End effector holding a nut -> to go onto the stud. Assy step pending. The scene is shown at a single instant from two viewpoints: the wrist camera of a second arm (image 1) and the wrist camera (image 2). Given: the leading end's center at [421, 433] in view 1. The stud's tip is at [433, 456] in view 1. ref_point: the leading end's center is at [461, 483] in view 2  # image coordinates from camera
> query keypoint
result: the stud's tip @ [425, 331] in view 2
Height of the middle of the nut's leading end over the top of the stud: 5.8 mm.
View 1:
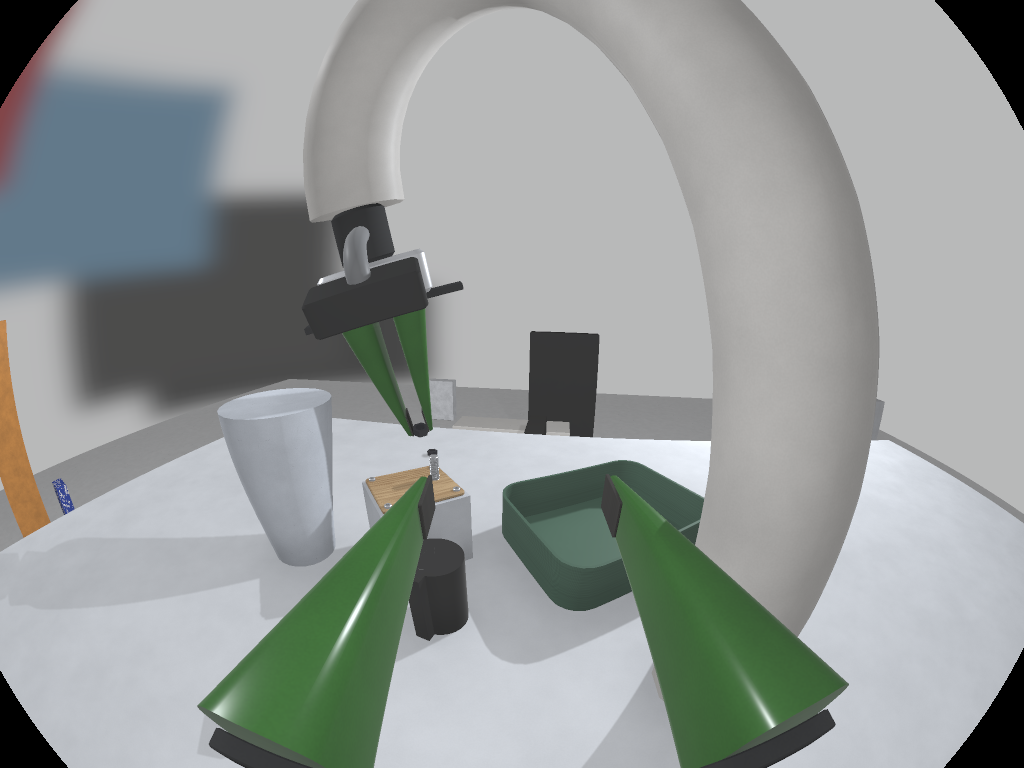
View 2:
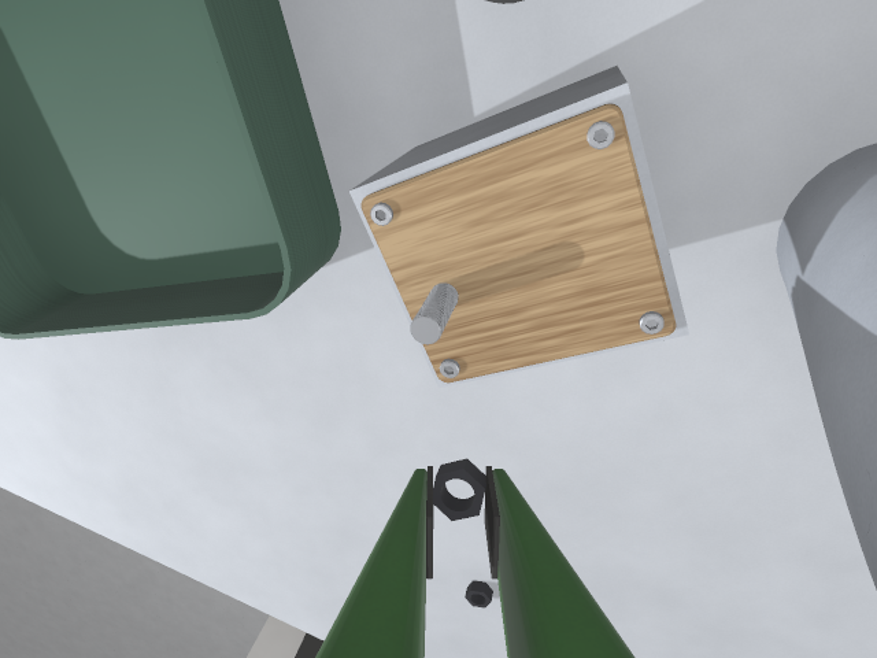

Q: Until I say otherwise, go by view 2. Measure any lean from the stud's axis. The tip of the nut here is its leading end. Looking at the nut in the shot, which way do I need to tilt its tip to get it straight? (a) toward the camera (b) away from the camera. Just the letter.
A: a

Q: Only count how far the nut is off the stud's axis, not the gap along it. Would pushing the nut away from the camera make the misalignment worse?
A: Yes

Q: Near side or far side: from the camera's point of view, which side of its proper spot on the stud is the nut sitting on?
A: Far side
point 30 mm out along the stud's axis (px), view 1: [431, 421]
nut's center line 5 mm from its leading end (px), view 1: [420, 428]
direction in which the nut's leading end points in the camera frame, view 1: [-0.03, 0.86, 0.51]
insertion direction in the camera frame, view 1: [-0.01, 0.97, 0.22]
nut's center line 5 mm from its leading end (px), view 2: [458, 492]
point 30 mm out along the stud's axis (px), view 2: [385, 402]
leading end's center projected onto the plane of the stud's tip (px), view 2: [466, 468]
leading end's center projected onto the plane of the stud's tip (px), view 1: [421, 438]

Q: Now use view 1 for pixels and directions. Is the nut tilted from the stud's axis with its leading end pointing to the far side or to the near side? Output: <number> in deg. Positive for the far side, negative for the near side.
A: 18
